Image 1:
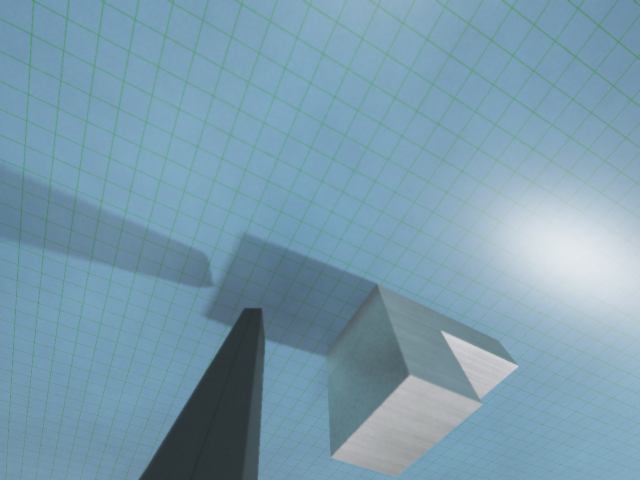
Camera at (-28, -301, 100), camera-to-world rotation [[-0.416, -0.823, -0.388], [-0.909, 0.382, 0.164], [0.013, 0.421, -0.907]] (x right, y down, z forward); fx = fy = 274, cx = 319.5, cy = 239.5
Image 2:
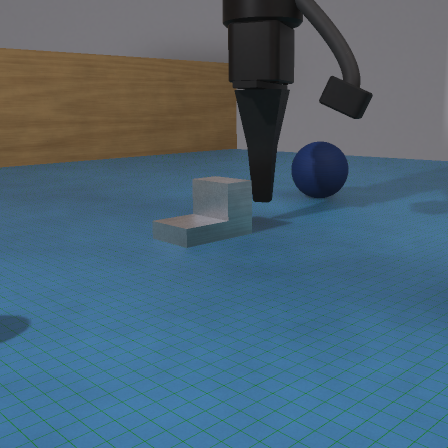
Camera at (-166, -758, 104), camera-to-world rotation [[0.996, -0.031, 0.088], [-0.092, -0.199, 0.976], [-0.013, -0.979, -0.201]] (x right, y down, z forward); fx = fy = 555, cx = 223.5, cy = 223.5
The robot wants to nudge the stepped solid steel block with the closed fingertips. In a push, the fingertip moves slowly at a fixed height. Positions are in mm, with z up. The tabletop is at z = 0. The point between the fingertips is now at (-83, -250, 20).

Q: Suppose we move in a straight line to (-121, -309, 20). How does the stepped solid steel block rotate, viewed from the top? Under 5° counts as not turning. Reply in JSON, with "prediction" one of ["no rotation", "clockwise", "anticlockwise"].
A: {"prediction": "clockwise"}

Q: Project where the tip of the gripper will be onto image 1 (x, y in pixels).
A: (436, 340)

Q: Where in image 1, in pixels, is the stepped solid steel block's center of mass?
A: (406, 370)

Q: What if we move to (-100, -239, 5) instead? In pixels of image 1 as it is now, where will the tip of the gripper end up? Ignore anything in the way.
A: (260, 334)
